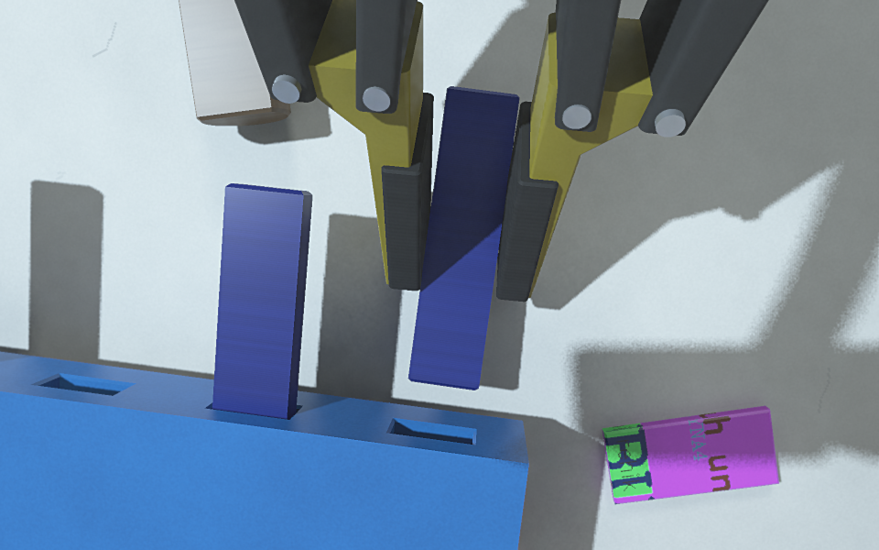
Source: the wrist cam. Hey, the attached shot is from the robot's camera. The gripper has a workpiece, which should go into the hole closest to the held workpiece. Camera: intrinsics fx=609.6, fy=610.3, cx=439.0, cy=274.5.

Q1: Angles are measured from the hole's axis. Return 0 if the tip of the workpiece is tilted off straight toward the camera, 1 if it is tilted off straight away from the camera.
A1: 0
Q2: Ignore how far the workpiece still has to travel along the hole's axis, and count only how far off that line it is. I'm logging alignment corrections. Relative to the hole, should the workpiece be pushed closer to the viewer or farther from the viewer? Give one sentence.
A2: It should be pushed closer to the viewer.
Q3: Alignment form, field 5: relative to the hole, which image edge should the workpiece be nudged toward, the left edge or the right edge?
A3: Left edge
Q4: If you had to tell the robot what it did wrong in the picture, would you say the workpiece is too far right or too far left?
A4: I'd say it's too far right.
